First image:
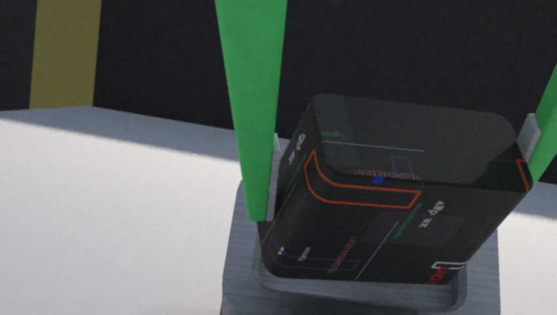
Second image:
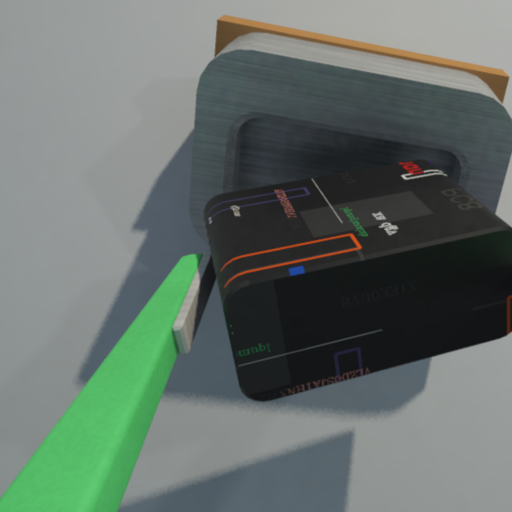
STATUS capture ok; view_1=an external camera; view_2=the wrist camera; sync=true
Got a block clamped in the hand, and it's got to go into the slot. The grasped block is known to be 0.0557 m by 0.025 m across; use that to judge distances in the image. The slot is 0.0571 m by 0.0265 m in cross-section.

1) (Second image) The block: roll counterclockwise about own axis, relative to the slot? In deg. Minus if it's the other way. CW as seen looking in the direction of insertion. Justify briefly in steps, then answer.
Across its leading end, its midline runs from (212, 247) to (435, 203)
Matched to the slot, that would run from (211, 218) to (433, 229)
So it's rolled about 15° counterclockwise
So: +15
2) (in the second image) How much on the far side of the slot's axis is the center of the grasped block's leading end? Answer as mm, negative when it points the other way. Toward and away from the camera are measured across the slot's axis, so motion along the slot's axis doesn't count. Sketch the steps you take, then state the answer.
The second image: leading end at (329, 224), slot at (347, 185)
The first image: leading end at (354, 243), slot at (360, 256)
Let g be the gap along the axis, d the offset away from the second image's camera, and s the offset to the right in the second image
s ≈ -3.5 mm
In the second image it looks 9.3 mm out along the axis: 0.36 g + 0.93 d + 0.03 s = 9.3
In the first image it looks 3.0 mm out along the axis: 0.53 g - 0.82 d + 0.19 s = 3.0
Solving: g = 14.1 mm, d = 4.7 mm
So: +4.7
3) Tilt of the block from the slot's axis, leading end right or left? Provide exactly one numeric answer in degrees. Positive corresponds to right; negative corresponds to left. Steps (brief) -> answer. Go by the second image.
Leading end at (329, 224)
30 mm back along its center line: (365, 279)
If it were straight, that would be at (324, 286)
The difference has a component of 40.5 px right
At about 5.04 px/mm, that's 40.5 / 5.04 = 8.0 mm
Its rear end leans asin(8.0 / 30) = 15° that way, so its leading end points left
So: -15
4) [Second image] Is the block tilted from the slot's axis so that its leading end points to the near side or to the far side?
far side
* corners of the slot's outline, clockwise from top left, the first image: (267, 206), (459, 229), (460, 308), (256, 283)
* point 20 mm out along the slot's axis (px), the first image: (369, 217)
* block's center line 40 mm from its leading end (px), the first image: (417, 153)
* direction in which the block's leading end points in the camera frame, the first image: [-0.32, 0.61, 0.72]
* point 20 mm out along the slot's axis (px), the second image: (345, 217)
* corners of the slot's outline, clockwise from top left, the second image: (237, 116), (466, 155), (444, 247), (228, 215)
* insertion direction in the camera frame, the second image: [-0.09, -0.43, 0.90]
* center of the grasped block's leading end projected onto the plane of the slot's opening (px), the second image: (332, 201)
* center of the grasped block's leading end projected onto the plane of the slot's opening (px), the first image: (348, 269)
